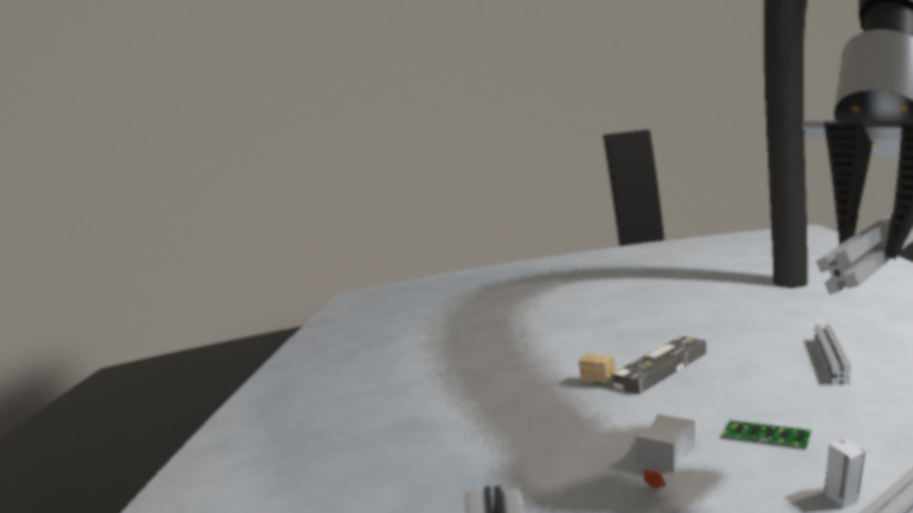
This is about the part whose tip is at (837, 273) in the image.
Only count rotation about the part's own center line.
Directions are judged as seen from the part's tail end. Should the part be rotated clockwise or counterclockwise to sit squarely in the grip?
Counterclockwise

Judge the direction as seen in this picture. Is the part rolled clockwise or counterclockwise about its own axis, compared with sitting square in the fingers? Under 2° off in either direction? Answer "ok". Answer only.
Counterclockwise
